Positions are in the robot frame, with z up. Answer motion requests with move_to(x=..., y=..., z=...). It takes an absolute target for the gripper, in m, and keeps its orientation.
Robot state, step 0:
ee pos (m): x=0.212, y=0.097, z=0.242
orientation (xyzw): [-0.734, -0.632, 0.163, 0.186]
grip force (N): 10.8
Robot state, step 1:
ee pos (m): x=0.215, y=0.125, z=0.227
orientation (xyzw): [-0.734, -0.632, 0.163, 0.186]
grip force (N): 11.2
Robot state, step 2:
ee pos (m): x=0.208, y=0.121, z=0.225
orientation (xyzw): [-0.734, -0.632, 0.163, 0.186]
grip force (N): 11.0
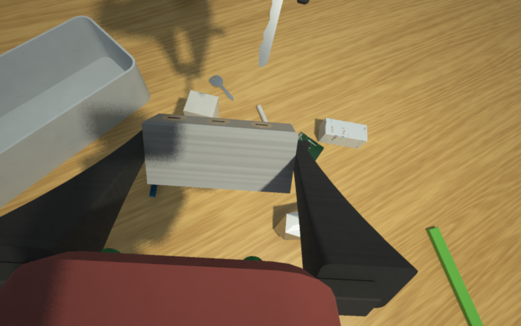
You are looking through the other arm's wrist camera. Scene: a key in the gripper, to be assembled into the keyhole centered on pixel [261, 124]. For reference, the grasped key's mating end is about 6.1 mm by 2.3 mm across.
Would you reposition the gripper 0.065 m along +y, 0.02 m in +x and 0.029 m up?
move_to(x=0.228, y=0.186, z=0.254)
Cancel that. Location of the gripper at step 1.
x=0.215, y=0.125, z=0.227
